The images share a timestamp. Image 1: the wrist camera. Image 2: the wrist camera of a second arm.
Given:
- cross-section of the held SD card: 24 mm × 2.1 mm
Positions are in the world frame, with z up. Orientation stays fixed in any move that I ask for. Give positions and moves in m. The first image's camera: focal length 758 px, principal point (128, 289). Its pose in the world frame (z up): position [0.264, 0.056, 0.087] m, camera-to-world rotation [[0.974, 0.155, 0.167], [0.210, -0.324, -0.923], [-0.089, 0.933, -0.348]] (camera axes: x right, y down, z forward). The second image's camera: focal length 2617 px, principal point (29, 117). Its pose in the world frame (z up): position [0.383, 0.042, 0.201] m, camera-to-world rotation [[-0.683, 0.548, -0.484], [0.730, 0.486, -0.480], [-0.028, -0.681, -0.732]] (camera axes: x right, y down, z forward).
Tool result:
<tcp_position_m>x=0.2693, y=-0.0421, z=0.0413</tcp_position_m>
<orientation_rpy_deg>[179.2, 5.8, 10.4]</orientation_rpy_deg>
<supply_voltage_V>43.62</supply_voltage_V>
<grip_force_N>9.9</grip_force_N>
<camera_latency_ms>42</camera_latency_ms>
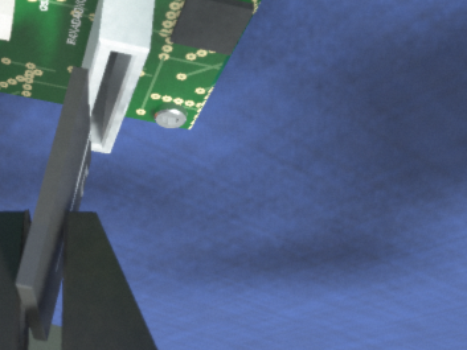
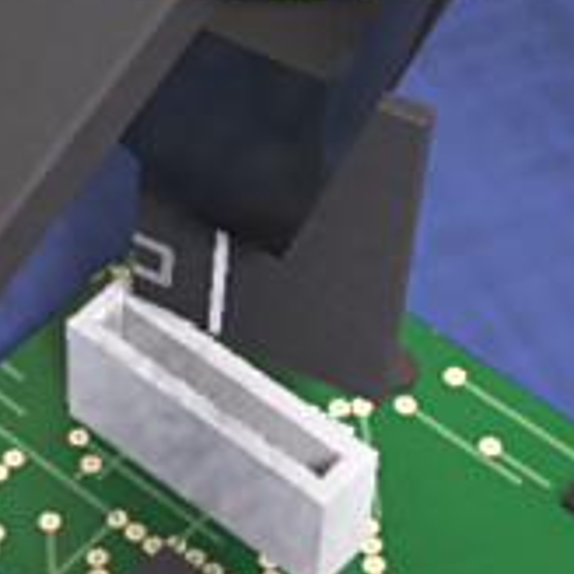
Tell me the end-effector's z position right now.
0.0413

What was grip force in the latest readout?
9.9 N

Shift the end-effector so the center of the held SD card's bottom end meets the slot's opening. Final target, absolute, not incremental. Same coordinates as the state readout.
x=0.2725, y=-0.0437, z=0.0376
